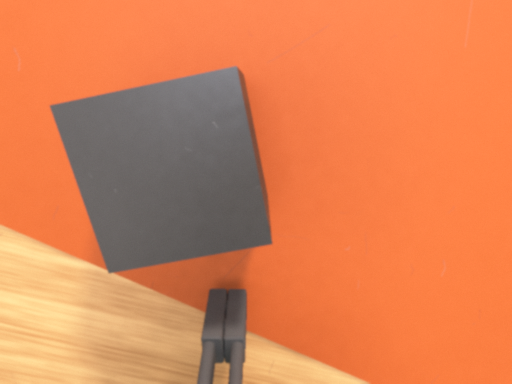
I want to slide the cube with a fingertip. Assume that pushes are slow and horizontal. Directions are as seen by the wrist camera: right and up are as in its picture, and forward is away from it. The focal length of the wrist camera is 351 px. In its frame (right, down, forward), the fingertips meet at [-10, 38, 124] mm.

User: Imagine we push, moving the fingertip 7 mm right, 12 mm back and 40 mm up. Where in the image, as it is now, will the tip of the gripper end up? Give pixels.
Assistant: [248, 187]

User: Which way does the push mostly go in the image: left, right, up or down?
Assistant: up

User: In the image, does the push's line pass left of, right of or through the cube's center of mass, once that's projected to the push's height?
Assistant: Right of it

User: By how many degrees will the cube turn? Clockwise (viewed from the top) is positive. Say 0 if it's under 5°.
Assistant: -20

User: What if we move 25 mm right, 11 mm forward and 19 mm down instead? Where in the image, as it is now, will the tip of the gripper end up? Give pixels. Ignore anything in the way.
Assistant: [296, 340]
